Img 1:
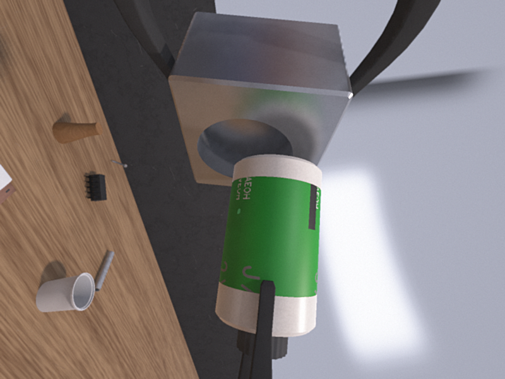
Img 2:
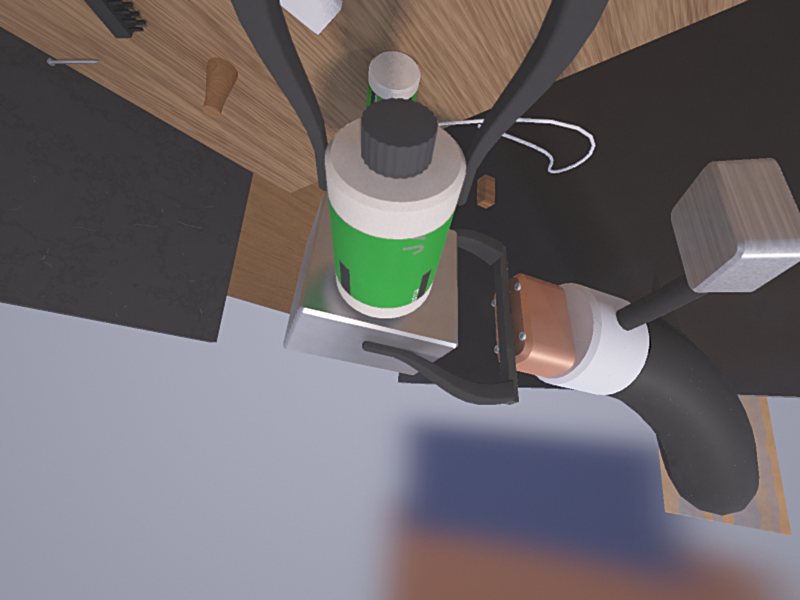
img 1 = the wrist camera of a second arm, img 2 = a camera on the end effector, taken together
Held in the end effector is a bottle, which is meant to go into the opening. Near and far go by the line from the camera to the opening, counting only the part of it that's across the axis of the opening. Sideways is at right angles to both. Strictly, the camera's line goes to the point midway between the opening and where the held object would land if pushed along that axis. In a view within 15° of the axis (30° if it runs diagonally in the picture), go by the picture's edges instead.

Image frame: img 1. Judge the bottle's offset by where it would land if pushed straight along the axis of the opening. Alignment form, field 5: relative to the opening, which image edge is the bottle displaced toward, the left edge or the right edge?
Right edge
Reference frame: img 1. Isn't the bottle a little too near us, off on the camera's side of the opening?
No
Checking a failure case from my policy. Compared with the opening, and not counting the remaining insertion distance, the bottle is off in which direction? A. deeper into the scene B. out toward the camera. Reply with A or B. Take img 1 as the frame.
A
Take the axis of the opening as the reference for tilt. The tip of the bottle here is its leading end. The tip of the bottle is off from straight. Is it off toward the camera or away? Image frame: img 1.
toward
